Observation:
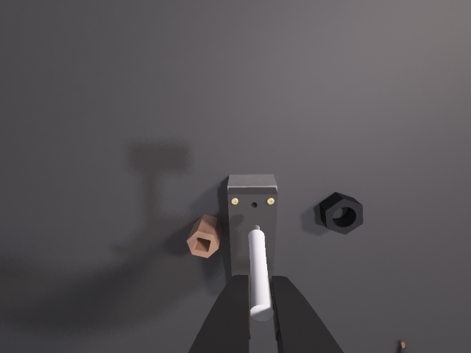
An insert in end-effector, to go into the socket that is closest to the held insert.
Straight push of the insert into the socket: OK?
Yes. It's lined up and straight, so push it straight in.
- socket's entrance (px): (254, 205)
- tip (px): (255, 227)
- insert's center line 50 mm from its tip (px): (260, 295)
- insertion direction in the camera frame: [0.05, -0.39, 0.92]
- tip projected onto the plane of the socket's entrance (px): (254, 205)
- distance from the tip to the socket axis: 0 mm
